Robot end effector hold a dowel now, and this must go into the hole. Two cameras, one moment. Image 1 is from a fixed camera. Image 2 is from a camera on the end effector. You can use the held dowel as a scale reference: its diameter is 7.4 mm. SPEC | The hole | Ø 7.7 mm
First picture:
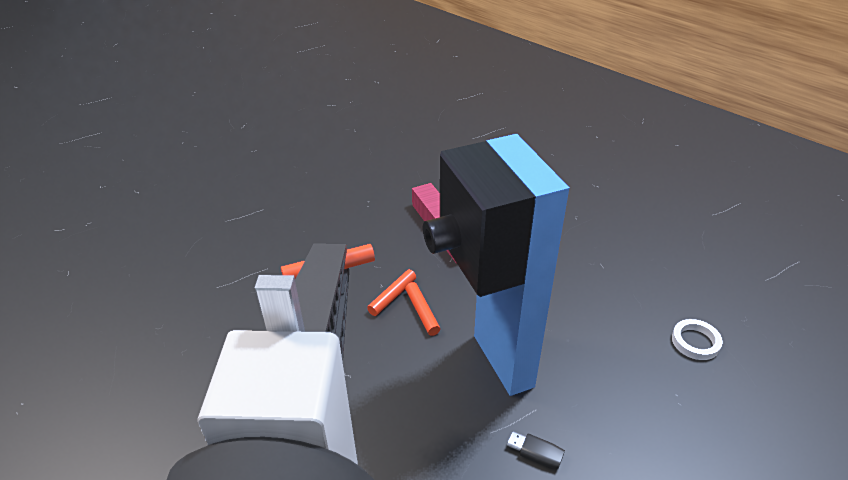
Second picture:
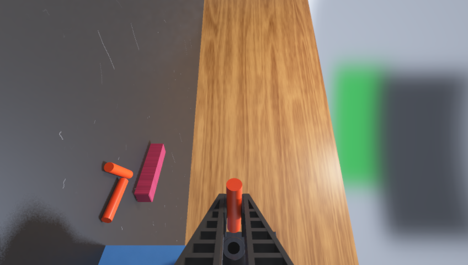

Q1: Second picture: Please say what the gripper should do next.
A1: It's lined up and straight, so push it straight in.
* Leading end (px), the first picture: (372, 252)
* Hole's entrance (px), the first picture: (428, 237)
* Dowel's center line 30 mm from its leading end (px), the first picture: (301, 271)
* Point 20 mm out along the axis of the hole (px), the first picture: (384, 249)
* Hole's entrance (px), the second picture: (233, 247)
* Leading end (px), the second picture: (233, 226)
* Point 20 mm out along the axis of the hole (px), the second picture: (233, 231)
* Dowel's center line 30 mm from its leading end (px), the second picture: (234, 193)
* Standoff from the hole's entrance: 25.3 mm
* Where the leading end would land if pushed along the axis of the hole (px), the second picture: (233, 247)
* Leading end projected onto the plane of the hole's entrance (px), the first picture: (428, 237)
